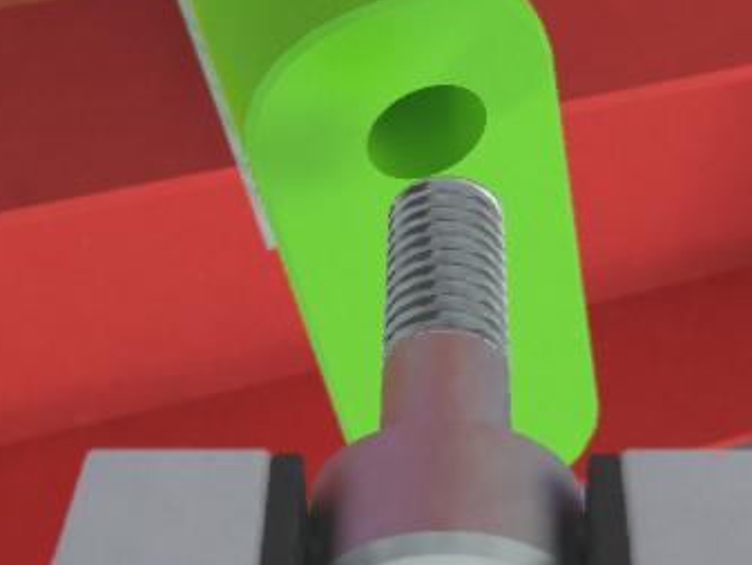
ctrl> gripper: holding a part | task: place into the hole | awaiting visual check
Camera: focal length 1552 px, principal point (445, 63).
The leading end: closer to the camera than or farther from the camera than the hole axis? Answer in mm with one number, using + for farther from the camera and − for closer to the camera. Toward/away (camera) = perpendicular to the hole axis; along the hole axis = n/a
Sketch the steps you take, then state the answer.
Leading end at (445, 214), hole at (427, 133)
Gap along the axis ≈ 8.0 mm
Pushed straight in, it lands at (408, 135)
Its miss has a component of 6.1 px closer to the camera
Scale that way ≈ 9.41 px/mm
Offset = 6.1 / 9.41 = 0.6 mm
=> -0.6

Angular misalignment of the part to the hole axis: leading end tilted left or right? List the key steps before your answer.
Leading end at (445, 214)
20 mm back along its center line: (445, 458)
If it were straight, that would be at (559, 455)
The difference has a component of 102.6 px left
At about 17.27 px/mm, that's 102.6 / 17.27 = 5.9 mm
Its rear end leans asin(5.9 / 20) = 17° that way, so its leading end points right
=> right

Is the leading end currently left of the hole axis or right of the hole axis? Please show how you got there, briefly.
Leading end at (445, 214), hole at (427, 133)
Gap along the axis ≈ 8.0 mm
Pushed straight in, it lands at (408, 135)
Its miss has a component of 18.0 px left
Scale that way ≈ 14.04 px/mm
Offset = 18.0 / 14.04 = 1.3 mm
=> left

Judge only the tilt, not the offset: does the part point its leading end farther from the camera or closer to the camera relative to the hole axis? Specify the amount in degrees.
10° farther
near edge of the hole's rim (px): (408, 93)
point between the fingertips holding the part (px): (445, 502)
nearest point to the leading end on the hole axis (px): (465, 211)
